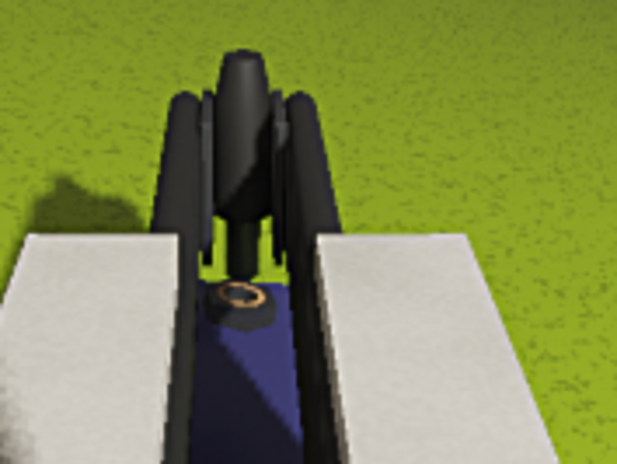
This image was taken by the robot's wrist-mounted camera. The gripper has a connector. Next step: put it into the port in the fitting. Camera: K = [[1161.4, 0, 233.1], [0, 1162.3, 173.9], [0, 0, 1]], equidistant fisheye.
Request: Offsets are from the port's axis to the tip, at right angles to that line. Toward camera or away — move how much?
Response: 15.5 mm away from the camera.
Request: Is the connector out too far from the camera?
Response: No
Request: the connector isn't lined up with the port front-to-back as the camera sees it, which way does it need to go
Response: back, away from the camera
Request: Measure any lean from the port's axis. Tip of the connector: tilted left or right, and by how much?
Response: Right by 8°
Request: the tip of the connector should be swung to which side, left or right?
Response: left
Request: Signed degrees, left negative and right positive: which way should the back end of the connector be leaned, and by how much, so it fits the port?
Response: +8°
